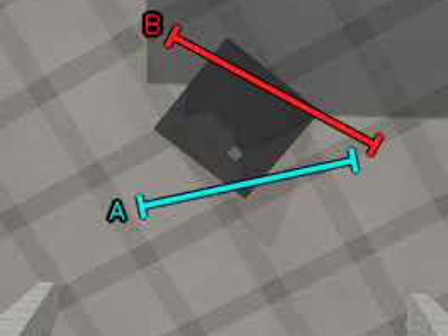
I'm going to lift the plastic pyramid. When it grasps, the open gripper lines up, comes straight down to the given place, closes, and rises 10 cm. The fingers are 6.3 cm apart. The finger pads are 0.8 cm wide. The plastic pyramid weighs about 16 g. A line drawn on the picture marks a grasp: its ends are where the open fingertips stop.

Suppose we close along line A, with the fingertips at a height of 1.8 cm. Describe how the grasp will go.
It slips out as the fingers close.
